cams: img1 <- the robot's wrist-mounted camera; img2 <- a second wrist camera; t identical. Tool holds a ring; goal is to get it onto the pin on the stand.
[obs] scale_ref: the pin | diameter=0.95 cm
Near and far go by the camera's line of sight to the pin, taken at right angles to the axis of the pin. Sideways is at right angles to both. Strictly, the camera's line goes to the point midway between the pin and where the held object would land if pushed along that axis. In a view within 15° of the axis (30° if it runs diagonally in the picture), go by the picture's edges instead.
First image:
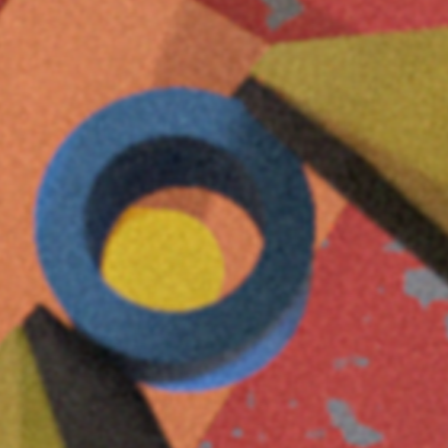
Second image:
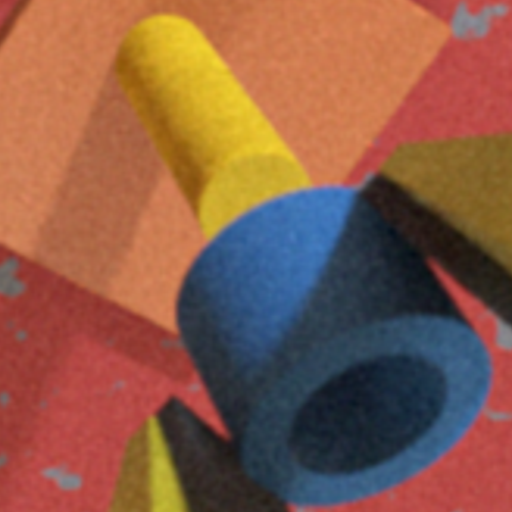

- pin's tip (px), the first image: [164, 269]
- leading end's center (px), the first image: [183, 266]
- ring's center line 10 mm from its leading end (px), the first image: [176, 234]
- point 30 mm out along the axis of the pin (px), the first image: [197, 290]
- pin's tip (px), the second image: [256, 206]
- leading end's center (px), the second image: [290, 281]
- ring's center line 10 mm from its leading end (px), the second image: [345, 376]
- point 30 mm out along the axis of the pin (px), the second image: [387, 406]
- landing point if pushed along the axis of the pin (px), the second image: [248, 215]
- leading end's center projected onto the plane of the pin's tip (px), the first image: [172, 260]

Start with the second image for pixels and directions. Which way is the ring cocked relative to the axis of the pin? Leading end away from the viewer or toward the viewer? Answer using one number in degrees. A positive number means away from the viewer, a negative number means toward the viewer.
-16

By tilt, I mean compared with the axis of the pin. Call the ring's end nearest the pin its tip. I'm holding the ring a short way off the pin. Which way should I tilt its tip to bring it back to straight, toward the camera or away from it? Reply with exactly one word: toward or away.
away

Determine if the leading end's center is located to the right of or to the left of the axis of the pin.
left
